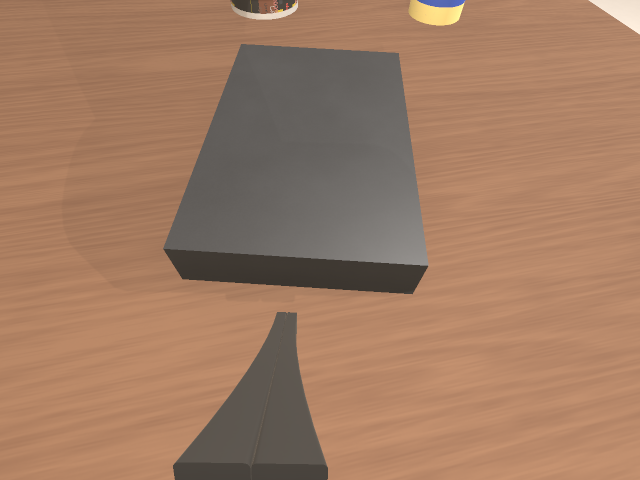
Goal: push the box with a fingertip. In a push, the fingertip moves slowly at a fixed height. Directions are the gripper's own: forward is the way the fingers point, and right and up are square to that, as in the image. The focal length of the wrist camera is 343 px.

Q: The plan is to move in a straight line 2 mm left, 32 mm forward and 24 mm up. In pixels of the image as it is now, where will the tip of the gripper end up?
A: [289, 237]

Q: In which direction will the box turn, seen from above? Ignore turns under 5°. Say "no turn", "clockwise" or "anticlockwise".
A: no turn

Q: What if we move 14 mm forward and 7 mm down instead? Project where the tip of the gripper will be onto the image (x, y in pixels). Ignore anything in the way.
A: [289, 317]

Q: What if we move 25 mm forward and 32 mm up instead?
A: [291, 223]
